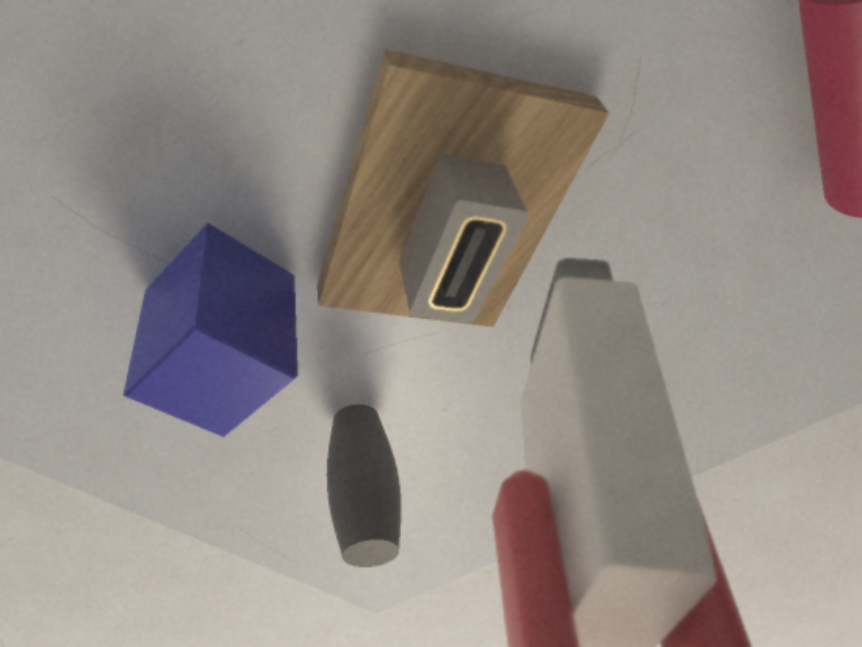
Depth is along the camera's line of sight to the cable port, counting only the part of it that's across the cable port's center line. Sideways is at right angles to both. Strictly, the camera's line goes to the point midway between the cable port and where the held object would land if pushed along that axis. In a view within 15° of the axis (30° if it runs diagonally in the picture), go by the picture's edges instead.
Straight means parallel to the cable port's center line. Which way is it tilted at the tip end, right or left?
right
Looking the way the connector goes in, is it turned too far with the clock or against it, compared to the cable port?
Against it
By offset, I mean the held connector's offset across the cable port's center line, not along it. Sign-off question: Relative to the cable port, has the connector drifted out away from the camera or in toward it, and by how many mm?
In toward the camera, 12.9 mm
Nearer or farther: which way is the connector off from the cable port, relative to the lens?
Nearer
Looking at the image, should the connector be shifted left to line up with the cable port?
Yes
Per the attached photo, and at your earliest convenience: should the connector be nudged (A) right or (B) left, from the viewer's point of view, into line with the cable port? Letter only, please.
B
